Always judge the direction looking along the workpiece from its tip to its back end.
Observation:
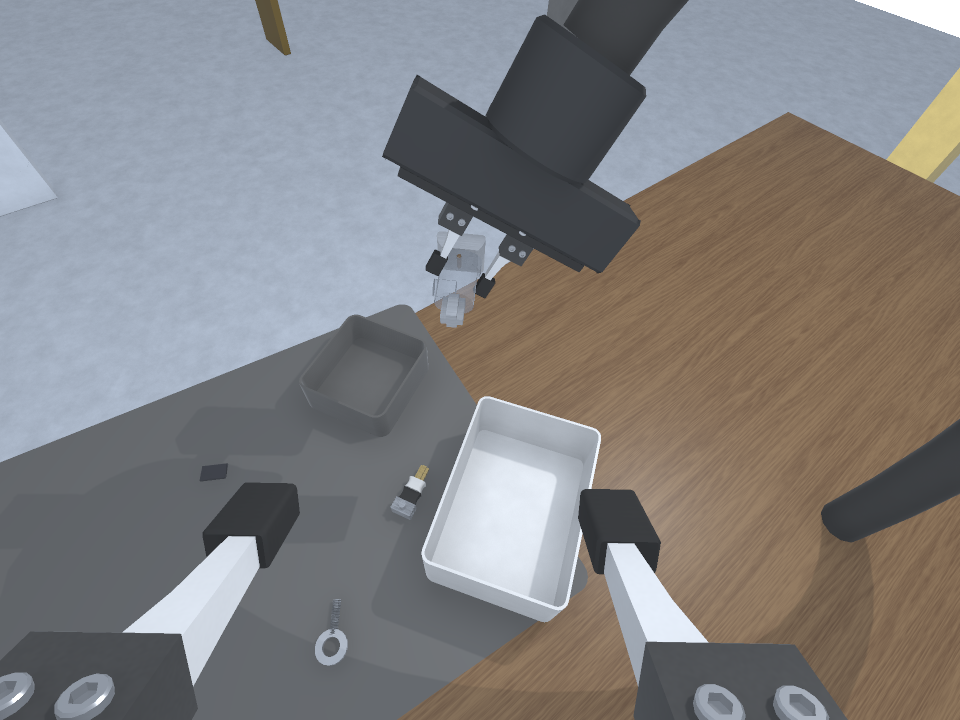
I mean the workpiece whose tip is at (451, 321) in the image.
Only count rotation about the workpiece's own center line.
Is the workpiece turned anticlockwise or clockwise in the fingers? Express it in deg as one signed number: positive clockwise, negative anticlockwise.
-26
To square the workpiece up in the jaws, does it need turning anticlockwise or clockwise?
Clockwise
